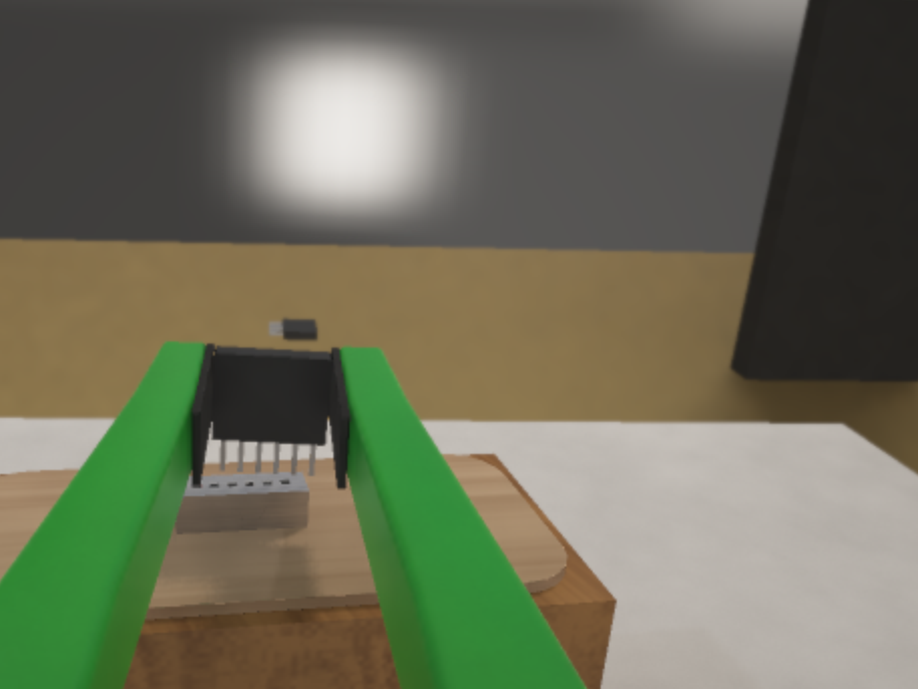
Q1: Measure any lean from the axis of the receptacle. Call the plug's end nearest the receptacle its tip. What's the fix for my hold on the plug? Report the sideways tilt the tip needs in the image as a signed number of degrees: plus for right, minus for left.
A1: 2°
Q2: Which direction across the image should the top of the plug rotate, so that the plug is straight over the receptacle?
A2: Left
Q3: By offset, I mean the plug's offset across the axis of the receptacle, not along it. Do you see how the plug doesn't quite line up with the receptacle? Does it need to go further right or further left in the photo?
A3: It needs to go further left.
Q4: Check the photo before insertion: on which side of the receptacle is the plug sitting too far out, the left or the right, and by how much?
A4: The right, 5.0 mm
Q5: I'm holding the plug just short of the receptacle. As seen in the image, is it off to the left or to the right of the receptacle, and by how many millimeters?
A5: To the right, 5.0 mm
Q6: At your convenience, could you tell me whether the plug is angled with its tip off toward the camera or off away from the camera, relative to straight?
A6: Toward
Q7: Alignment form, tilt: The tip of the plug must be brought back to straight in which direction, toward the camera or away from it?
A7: The tip must be brought back 2° away from the camera.
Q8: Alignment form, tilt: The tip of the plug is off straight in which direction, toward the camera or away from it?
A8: The tip is off straight by 2° toward the camera.
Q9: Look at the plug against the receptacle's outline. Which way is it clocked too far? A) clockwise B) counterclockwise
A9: A
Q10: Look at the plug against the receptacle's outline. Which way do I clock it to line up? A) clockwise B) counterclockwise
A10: B
